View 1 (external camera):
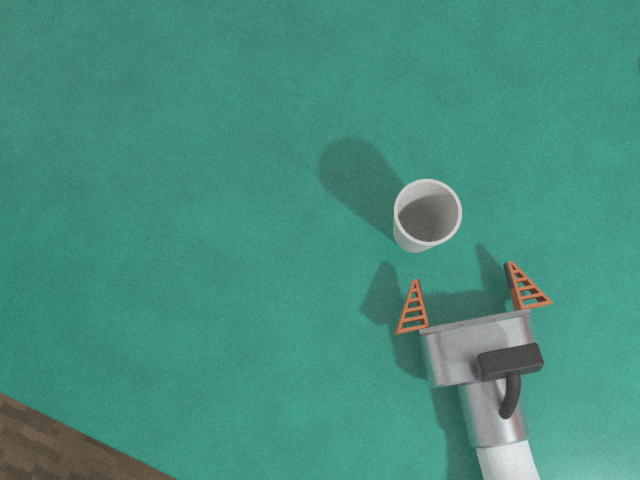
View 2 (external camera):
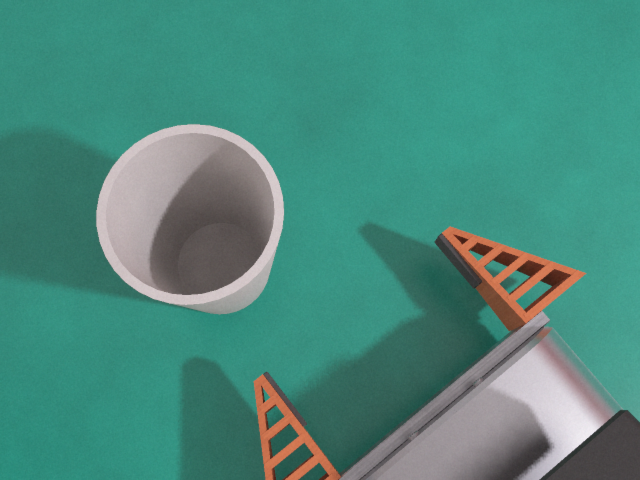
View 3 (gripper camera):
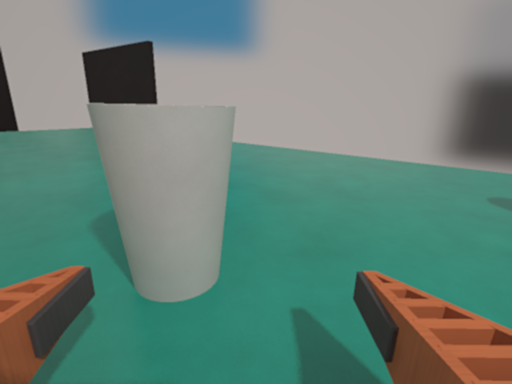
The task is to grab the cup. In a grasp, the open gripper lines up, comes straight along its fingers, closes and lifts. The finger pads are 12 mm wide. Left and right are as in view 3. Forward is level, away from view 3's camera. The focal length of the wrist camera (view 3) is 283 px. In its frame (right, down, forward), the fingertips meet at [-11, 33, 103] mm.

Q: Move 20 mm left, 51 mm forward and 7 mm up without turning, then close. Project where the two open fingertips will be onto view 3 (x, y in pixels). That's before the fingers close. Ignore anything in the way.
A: [106, 211] and [286, 214]

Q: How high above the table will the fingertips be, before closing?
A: 43 mm

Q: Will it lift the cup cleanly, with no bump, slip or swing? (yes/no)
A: yes

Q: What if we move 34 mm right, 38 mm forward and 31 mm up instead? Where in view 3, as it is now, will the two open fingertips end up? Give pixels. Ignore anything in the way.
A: [202, 174] and [408, 178]

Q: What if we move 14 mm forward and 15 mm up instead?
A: [107, 227] and [347, 231]
